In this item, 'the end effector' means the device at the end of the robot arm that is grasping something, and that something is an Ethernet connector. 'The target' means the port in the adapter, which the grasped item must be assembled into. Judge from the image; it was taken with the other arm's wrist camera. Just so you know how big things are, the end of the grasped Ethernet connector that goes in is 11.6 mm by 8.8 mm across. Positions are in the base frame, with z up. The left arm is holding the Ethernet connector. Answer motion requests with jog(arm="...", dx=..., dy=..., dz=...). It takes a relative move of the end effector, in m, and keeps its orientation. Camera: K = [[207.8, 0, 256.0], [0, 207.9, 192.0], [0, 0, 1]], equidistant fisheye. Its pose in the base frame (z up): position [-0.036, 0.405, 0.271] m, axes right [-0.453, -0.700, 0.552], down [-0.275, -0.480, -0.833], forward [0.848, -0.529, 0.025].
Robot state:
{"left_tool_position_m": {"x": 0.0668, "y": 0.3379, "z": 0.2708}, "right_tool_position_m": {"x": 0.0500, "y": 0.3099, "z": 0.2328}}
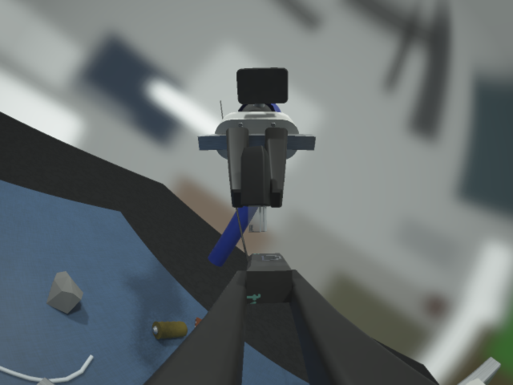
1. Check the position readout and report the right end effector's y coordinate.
0.3099

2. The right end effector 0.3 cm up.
jog(arm="right", dx=0.0000, dy=0.0000, dz=0.0030)
